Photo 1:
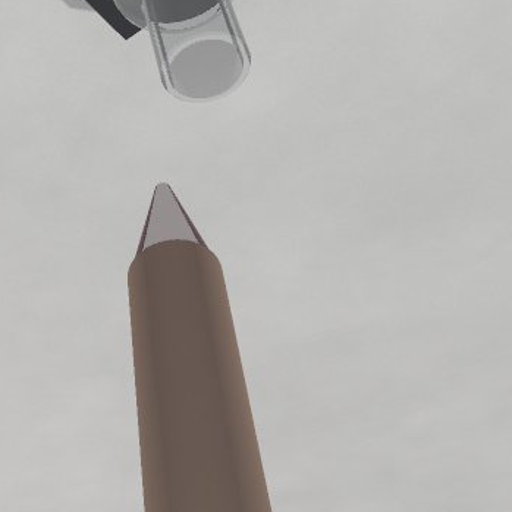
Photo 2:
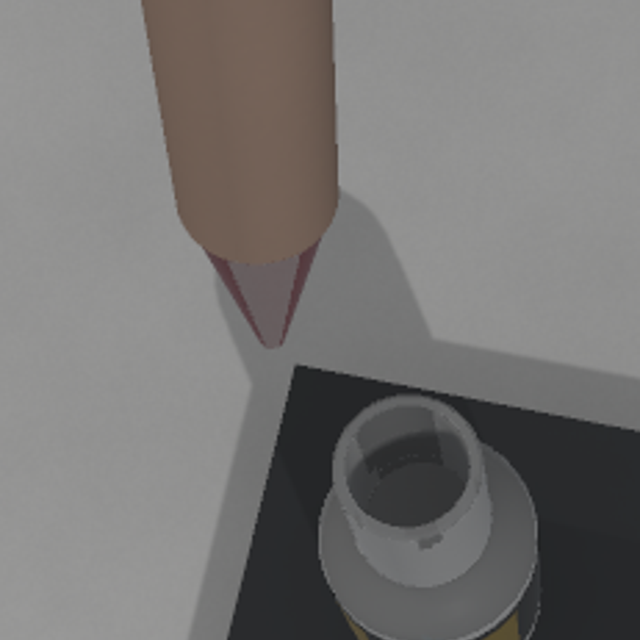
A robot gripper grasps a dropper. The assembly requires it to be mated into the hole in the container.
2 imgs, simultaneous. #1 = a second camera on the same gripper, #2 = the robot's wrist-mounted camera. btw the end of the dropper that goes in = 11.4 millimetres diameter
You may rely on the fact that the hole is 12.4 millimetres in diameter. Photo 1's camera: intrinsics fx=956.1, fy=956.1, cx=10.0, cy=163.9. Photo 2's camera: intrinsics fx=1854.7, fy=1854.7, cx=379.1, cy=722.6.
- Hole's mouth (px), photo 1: [206, 69]
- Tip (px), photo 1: [162, 188]
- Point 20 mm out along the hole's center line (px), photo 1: [232, 153]
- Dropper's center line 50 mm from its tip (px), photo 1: [199, 452]
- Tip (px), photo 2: [271, 337]
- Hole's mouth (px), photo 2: [407, 466]
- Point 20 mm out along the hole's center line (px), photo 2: [388, 401]
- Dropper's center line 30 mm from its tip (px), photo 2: [249, 116]
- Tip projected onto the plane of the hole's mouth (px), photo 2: [306, 415]
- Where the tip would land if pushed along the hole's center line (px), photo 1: [141, 95]
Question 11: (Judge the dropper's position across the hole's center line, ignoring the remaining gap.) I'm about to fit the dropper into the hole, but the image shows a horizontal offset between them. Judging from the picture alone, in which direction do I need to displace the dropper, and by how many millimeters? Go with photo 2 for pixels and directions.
Right, 7.7 mm.
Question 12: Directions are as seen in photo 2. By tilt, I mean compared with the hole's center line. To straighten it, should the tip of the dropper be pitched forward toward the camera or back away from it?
The tip should be pitched back away from the camera.
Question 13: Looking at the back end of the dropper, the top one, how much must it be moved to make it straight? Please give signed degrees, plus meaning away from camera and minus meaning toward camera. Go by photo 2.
-8.7°
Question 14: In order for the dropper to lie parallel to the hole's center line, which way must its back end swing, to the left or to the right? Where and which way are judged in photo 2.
Left
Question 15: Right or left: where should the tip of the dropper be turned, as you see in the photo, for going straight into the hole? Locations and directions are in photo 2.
right
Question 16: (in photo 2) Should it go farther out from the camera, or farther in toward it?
Farther in toward the camera, 8.5 mm.
